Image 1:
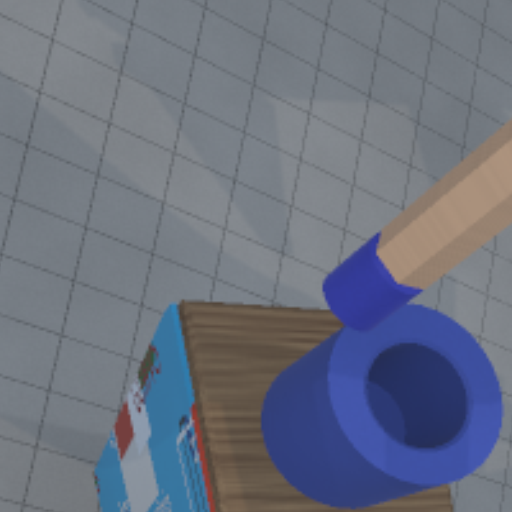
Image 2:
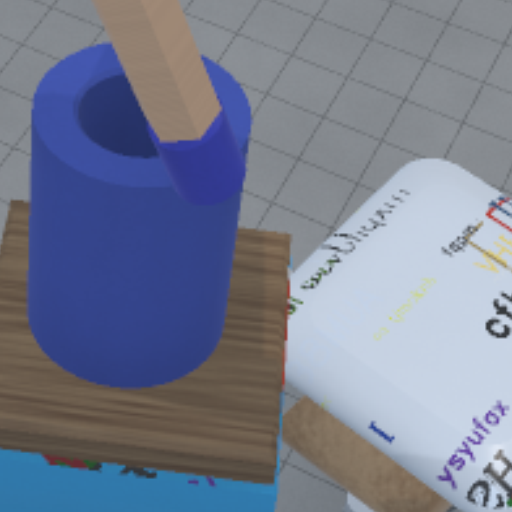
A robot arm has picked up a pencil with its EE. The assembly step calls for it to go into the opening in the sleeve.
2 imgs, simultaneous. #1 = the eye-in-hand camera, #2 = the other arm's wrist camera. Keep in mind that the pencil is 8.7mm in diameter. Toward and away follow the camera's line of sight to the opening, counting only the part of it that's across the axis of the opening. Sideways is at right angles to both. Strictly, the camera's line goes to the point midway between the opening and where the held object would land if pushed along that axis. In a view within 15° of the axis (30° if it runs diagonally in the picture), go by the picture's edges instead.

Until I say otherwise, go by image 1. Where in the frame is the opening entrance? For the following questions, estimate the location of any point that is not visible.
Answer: (420, 395)
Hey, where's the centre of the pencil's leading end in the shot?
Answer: (347, 304)
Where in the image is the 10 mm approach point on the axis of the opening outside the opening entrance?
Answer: (446, 382)
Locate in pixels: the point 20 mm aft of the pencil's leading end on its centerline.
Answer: (432, 236)
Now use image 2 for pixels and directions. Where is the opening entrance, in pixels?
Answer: (141, 110)
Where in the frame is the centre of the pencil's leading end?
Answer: (211, 178)
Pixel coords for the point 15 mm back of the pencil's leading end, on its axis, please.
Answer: (179, 104)
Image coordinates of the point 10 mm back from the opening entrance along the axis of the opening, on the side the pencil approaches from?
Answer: (146, 48)
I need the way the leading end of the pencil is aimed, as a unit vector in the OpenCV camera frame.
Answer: [0.29, 0.60, 0.75]
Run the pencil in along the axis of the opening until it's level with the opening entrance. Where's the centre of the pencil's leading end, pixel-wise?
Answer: (210, 188)
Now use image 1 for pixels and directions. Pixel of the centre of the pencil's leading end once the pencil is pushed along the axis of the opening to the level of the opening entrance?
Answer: (344, 307)
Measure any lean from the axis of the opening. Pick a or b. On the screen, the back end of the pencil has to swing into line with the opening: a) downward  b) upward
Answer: a
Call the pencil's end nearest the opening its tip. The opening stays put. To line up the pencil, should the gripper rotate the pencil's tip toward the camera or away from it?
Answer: Rotate the tip 21.6° away from the camera.
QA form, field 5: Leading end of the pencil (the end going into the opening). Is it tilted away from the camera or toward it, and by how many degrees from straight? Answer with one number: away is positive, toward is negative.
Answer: -21.6°
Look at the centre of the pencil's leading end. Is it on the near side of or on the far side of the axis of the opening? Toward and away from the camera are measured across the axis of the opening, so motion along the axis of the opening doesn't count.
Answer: Near side
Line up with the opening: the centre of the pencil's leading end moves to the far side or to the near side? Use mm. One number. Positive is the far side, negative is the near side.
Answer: 2
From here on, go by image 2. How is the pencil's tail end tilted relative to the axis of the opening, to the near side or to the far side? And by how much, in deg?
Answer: 13.4 deg to the near side
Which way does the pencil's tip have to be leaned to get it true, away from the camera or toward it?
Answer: Toward
